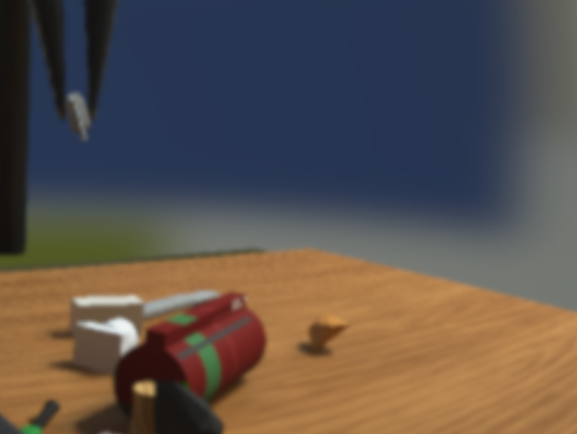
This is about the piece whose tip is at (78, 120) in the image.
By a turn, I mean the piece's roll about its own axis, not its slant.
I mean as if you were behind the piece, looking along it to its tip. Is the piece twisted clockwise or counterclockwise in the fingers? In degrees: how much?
clockwise, 16°
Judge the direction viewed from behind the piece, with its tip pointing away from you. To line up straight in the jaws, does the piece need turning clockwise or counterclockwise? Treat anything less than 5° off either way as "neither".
counterclockwise
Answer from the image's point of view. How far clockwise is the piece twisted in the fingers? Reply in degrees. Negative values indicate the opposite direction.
-16
